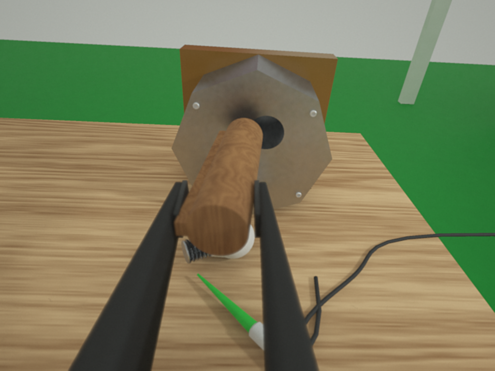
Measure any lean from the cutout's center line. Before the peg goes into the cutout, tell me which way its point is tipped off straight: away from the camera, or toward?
Away

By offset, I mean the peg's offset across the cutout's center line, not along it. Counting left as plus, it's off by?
15.2 mm

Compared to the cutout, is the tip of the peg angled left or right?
Right.

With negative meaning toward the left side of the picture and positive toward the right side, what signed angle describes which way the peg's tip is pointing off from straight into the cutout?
+2.9°

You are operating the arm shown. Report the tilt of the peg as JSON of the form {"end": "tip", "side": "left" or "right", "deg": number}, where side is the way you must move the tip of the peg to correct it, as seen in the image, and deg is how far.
{"end": "tip", "side": "left", "deg": 2.9}

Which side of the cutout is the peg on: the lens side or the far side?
the lens side

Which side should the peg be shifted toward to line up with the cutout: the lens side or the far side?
the far side

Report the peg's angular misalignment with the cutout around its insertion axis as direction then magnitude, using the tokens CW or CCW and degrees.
CCW 2.8
